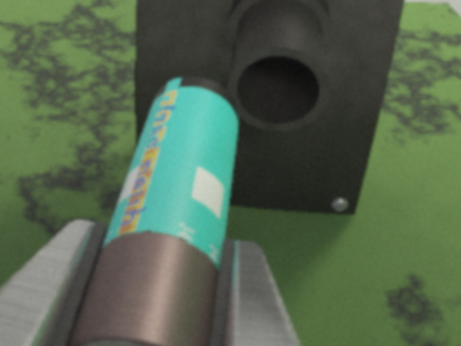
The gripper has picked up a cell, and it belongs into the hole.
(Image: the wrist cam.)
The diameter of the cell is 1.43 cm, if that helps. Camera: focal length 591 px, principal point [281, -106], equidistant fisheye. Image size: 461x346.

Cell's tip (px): [196, 111]
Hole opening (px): [278, 90]
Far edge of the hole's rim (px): [272, 123]
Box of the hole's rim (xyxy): [236, 55, 319, 123]
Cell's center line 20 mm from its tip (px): [177, 191]
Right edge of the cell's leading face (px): [238, 117]
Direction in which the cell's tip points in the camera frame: [0.01, -0.24, 0.97]
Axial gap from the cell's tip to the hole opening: 10.3 mm
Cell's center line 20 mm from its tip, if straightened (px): [177, 192]
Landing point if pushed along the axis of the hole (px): [203, 79]

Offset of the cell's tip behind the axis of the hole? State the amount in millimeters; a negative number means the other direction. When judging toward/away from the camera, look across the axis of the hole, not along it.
-0.4
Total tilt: 0°
